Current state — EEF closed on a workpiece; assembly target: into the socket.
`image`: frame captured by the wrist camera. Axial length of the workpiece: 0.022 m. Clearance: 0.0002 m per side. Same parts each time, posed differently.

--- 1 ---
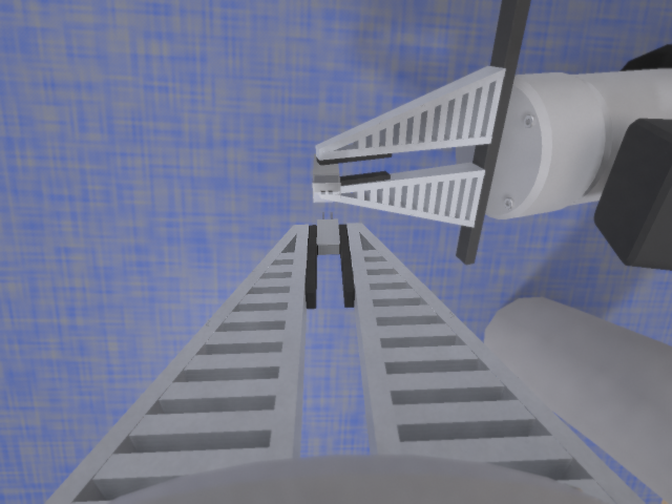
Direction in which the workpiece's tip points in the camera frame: [-0.03, -0.53, 0.85]
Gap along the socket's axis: 16 mm

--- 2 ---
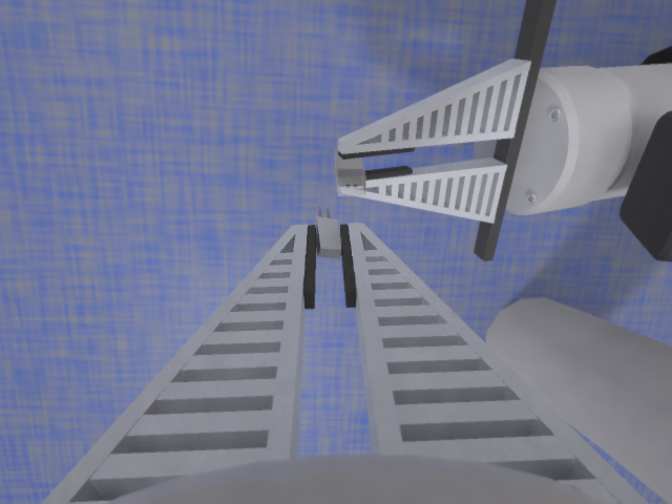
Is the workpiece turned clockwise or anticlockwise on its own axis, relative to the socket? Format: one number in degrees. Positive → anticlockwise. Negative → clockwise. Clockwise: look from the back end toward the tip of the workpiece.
-15.5
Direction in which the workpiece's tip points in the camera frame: [-0.11, -0.64, 0.76]
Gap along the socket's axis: 15 mm
